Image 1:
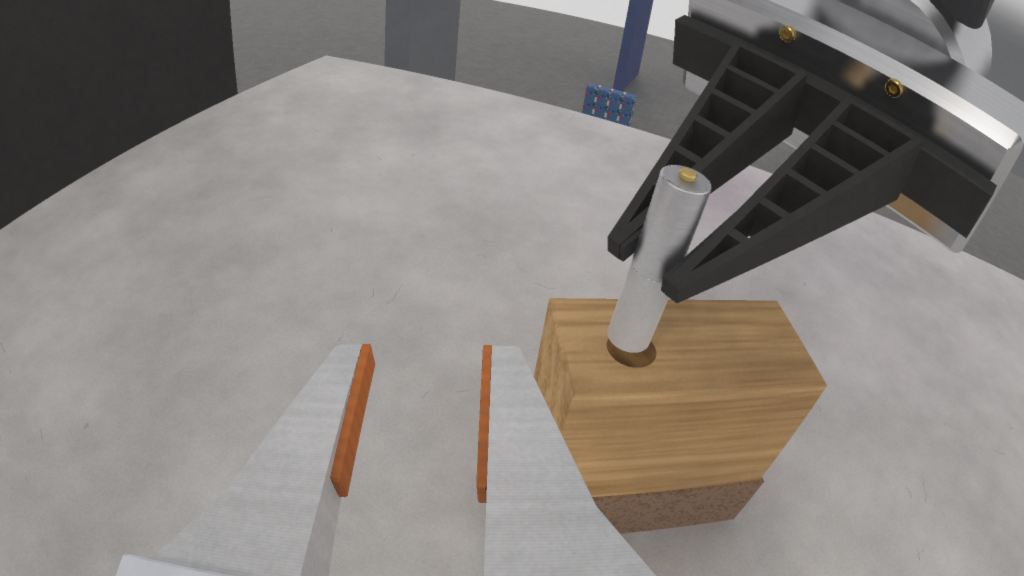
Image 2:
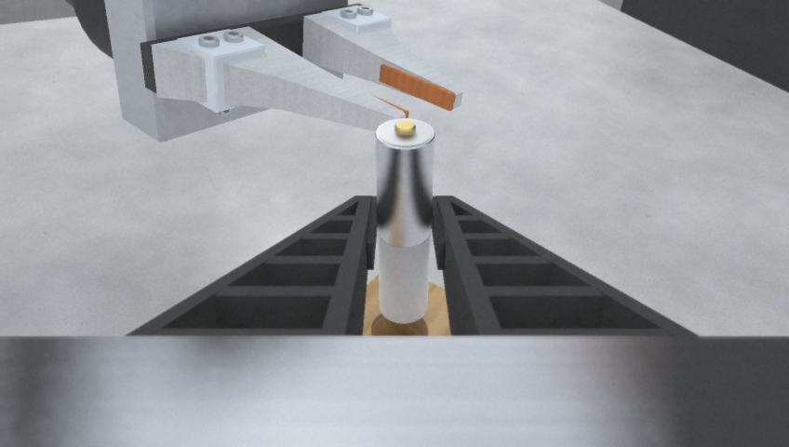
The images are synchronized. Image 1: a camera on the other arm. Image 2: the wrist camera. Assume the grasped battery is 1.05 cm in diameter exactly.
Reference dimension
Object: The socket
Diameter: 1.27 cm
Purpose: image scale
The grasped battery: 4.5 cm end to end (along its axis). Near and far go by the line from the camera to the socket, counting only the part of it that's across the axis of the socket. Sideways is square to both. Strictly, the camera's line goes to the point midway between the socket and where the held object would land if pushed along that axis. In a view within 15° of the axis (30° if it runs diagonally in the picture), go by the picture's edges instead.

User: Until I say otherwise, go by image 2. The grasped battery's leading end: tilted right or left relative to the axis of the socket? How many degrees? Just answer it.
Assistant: Right, 2°

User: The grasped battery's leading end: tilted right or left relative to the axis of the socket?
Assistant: Right

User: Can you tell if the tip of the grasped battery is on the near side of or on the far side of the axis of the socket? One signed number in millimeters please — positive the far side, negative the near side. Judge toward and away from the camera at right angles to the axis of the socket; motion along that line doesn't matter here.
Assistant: +2.5

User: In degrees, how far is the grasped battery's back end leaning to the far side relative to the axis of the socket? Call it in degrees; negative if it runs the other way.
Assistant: 0

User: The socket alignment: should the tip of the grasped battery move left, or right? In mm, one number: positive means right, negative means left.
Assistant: -0.5

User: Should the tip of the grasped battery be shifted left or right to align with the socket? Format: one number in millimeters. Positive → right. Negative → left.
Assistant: -0.5
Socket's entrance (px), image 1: (631, 348)
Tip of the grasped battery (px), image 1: (628, 337)
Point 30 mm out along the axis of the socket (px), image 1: (664, 249)
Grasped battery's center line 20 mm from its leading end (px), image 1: (652, 273)
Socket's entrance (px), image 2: (399, 329)
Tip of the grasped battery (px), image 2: (403, 306)
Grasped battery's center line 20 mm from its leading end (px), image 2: (404, 236)
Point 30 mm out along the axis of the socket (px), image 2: (406, 224)
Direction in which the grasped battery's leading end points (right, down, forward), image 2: [0.00, 0.78, 0.62]
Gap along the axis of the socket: 4.8 mm
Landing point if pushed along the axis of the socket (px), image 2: (402, 321)
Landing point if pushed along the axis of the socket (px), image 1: (623, 351)

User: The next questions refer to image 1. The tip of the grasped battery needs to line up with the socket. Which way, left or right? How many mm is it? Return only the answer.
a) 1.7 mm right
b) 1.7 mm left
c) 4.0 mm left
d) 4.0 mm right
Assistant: a

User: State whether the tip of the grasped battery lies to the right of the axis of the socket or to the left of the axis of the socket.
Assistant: Left
